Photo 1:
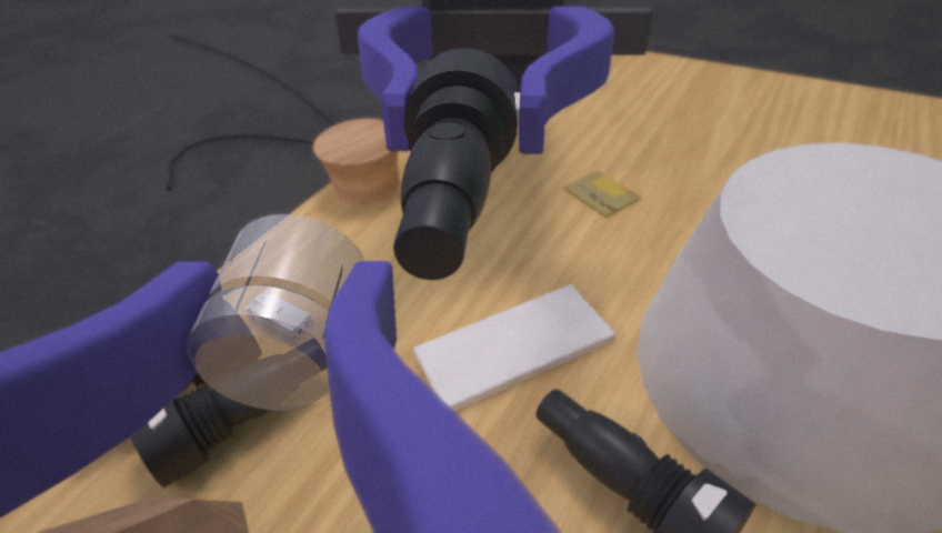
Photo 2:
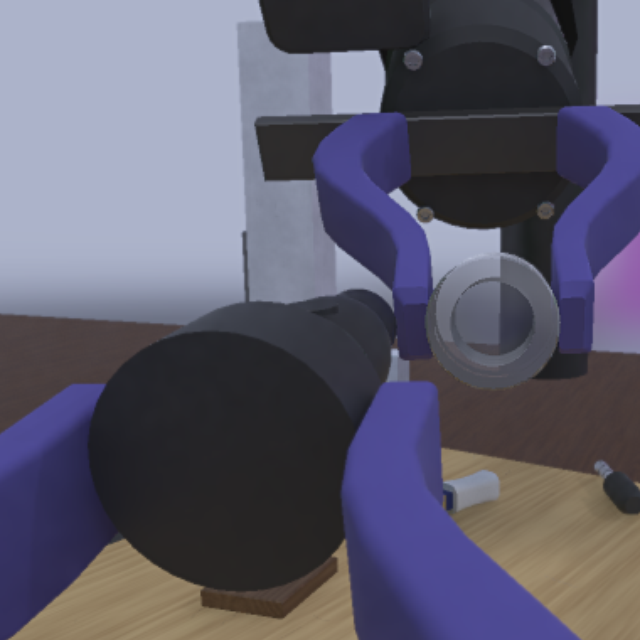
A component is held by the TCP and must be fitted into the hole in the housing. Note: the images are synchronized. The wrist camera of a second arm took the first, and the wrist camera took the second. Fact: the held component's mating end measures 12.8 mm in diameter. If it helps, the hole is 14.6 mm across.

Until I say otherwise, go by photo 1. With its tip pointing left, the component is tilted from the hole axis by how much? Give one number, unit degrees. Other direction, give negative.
4
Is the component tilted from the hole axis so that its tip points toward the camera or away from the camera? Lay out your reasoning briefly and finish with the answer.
Tip at [428, 254]
50 mm back along its center line: [459, 129]
If it were straight, that would be at [449, 108]
The difference has a component of 16.0 px away from the camera
At about 3.67 px/mm, that's 16.0 / 3.67 = 4.4 mm
Its rear end leans asin(4.4 / 50) = 5° that way, so its tip points toward the camera
Final answer: Toward
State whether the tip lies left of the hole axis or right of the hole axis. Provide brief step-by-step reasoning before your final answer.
Tip at [428, 254], hole at [301, 263]
Gap along the axis ≈ 2.2 mm
Pushed straight in, it lands at [426, 262]
Its miss has a component of 121.0 px right
Scale that way ≈ 5.75 px/mm
Offset = 121.0 / 5.75 = 21.0 mm
Final answer: Right
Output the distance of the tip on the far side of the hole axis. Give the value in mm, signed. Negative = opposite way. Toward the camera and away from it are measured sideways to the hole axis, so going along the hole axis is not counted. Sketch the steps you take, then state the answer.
Tip at [428, 254], hole at [301, 263]
Gap along the axis ≈ 2.2 mm
Pushed straight in, it lands at [426, 262]
Its miss has a component of 30.4 px toward the camera
Scale that way ≈ 3.92 px/mm
Offset = 30.4 / 3.92 = 7.8 mm
Final answer: -7.8
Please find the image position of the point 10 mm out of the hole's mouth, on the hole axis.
[315, 226]
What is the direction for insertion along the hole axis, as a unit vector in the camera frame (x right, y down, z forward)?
[-0.05, 0.71, -0.71]
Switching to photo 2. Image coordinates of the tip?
[360, 325]
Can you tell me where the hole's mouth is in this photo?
[492, 324]
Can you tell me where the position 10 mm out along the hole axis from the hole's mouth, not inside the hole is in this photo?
[491, 330]
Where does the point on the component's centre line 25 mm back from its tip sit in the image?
[324, 362]
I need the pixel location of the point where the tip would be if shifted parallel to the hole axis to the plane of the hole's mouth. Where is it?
[362, 324]
